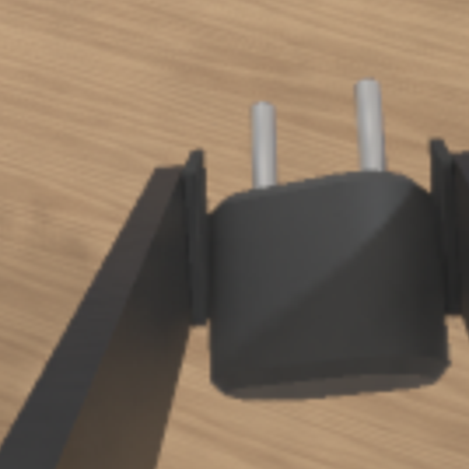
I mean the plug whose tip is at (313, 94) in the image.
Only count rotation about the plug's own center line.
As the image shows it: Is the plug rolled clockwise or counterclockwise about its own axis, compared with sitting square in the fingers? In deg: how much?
counterclockwise, 24.3°
